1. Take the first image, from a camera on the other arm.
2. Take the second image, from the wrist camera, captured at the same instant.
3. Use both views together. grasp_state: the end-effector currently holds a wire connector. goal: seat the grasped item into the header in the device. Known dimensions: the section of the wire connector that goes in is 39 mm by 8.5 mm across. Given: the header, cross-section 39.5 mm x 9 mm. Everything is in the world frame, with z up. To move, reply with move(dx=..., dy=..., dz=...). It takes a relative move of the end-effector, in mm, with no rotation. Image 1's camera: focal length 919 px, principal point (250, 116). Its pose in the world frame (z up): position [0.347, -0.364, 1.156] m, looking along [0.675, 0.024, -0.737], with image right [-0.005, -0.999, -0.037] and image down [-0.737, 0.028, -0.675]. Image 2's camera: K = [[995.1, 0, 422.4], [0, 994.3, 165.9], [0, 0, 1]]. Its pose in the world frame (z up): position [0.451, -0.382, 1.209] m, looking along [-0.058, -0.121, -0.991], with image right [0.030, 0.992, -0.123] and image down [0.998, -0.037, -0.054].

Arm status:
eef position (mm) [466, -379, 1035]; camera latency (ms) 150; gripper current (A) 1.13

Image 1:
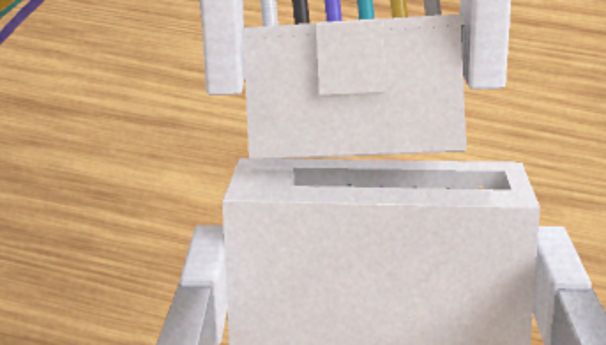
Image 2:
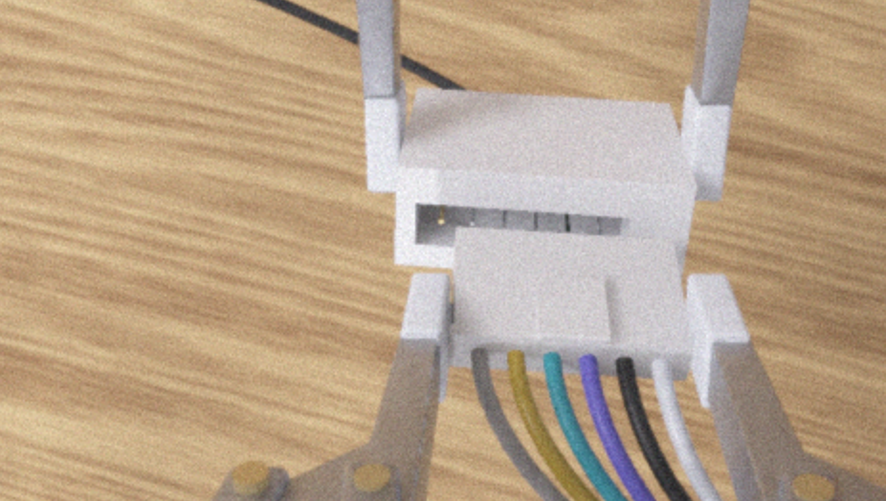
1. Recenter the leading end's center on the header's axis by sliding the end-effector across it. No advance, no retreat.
move(dx=-1, dy=-7, dz=1)
